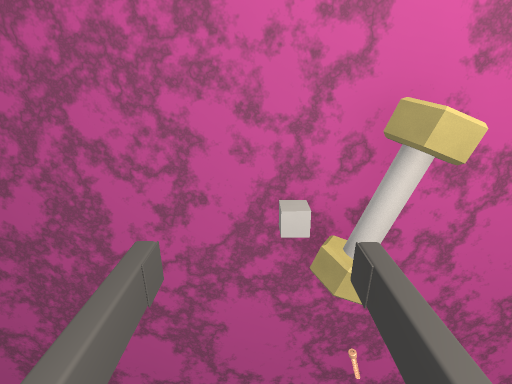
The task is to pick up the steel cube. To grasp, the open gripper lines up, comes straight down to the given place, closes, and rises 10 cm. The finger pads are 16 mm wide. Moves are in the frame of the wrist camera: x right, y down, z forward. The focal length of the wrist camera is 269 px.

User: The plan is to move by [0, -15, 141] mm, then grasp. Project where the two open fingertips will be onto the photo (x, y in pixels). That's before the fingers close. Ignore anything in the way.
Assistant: [217, 203] and [296, 203]

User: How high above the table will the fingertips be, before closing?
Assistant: 11 mm

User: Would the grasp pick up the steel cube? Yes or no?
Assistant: No
